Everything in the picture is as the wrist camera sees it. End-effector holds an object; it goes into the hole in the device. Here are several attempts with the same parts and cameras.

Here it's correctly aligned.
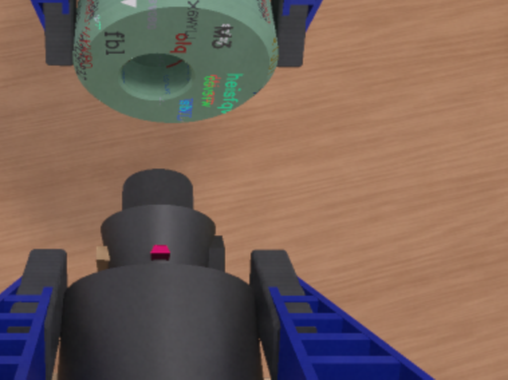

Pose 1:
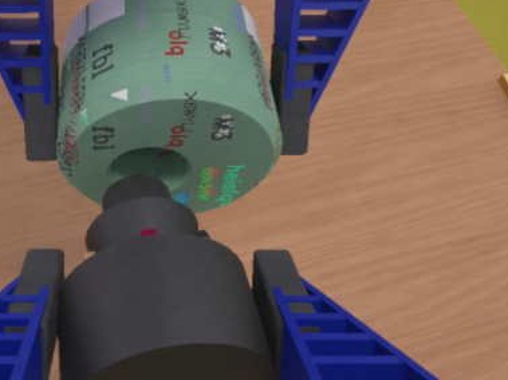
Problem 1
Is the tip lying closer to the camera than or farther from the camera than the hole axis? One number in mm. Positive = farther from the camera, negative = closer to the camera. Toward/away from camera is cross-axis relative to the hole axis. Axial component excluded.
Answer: 3.5
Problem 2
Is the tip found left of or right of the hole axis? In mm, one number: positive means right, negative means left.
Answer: -3.3
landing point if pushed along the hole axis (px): (135, 181)
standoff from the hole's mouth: 4.2 mm

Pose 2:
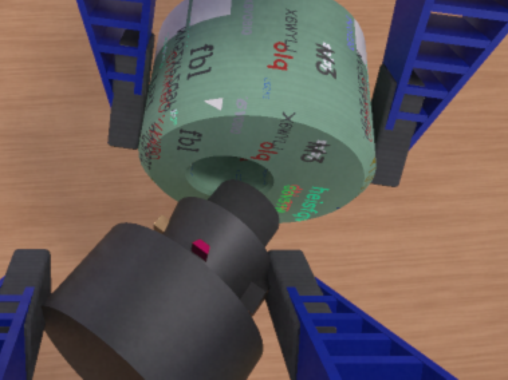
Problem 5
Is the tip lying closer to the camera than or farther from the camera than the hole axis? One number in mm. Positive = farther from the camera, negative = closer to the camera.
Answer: 3.0
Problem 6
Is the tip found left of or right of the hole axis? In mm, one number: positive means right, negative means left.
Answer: 4.8
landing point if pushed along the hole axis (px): (250, 187)
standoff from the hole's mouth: 4.4 mm

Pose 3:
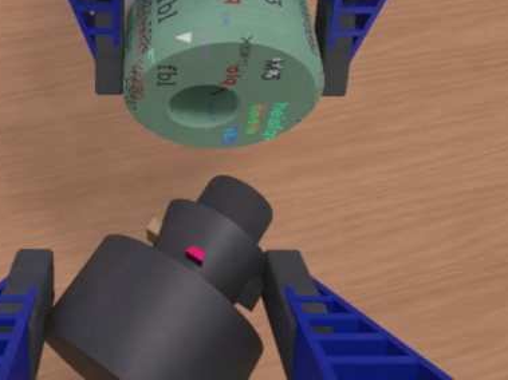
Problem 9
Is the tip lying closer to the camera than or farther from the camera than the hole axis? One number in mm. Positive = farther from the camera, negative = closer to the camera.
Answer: -7.8
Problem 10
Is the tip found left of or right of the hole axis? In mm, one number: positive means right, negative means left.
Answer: 7.0
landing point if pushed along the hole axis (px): (230, 87)
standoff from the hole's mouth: 29.8 mm

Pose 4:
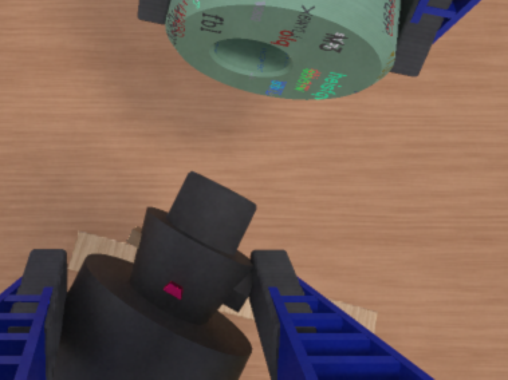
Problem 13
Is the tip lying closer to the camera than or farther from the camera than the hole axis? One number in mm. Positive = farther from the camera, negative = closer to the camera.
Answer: -4.3
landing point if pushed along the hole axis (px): (251, 50)
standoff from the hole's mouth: 31.5 mm

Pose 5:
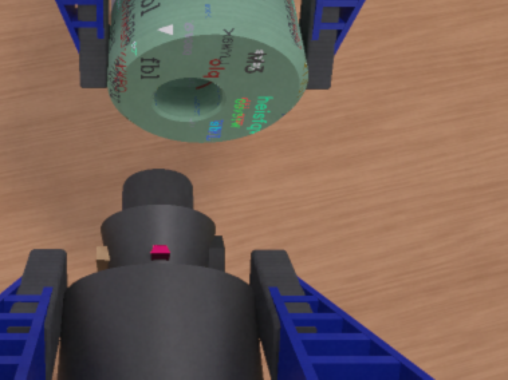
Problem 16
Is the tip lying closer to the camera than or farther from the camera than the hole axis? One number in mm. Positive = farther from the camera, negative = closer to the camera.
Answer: -7.0
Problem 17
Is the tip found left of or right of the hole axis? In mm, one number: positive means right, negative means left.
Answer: -7.9
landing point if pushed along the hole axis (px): (156, 85)
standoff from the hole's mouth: 27.6 mm

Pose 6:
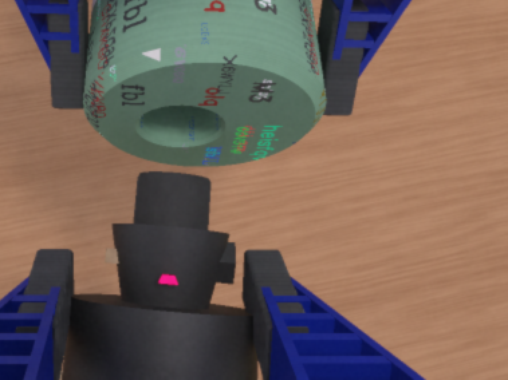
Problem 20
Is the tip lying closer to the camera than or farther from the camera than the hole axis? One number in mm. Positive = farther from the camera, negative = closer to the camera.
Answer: 3.5
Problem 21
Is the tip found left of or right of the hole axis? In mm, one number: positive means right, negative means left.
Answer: -1.3
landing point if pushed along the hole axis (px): (174, 134)
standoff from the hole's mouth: 9.8 mm

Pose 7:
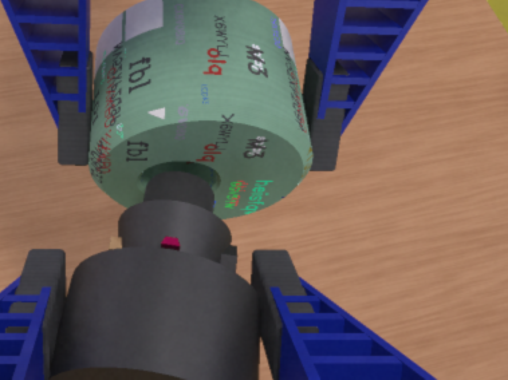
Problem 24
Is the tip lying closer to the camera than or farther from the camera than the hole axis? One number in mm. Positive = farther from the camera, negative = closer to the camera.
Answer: -2.4
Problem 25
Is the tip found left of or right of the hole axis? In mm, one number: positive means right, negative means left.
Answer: 0.3
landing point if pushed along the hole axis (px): (179, 177)
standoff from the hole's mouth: 3.5 mm
